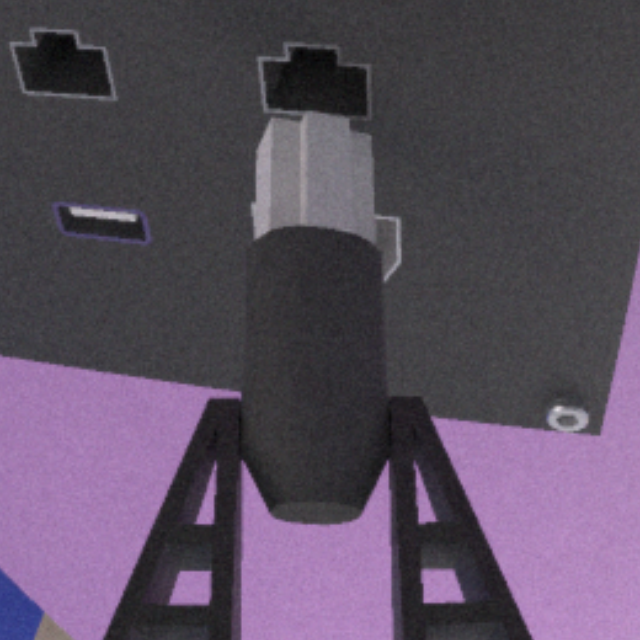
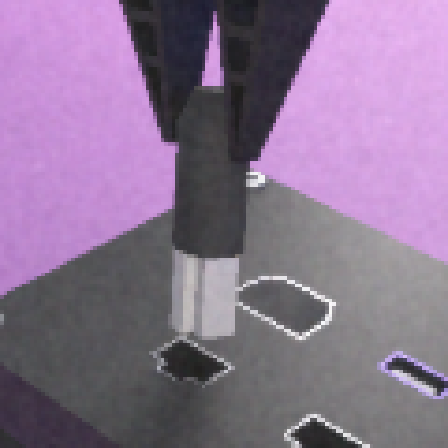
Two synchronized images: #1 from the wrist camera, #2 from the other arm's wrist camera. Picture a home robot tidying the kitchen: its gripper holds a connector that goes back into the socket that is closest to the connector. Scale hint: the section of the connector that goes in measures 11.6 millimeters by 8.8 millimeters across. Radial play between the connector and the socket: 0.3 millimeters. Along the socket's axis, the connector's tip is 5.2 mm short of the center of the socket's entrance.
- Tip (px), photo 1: [313, 141]
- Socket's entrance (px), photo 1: [315, 88]
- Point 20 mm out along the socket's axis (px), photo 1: [274, 205]
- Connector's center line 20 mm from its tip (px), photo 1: [314, 295]
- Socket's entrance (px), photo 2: [191, 361]
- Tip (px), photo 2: [203, 328]
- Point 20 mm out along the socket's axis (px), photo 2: [194, 269]
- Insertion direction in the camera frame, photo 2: [-0.02, 0.85, 0.53]
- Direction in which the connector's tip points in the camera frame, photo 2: [-0.05, 0.97, 0.24]
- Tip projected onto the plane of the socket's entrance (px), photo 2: [202, 351]
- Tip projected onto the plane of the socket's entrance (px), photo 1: [322, 113]

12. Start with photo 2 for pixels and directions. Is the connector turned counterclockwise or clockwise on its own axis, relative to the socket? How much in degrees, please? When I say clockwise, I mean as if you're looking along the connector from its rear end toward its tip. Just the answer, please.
22° clockwise

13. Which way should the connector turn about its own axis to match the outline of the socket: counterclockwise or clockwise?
Counterclockwise

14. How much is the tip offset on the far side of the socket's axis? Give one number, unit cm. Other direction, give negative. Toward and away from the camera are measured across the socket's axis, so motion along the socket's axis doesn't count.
0.31

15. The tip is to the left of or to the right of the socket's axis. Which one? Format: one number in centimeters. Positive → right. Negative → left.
0.19

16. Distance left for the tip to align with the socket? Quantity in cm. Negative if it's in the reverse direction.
0.19

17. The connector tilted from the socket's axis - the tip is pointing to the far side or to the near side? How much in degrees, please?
18° to the near side

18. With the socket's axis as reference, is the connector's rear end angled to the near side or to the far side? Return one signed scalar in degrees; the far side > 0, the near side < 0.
18

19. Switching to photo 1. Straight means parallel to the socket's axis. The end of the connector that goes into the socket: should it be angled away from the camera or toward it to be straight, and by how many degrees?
Away from the camera, 10°
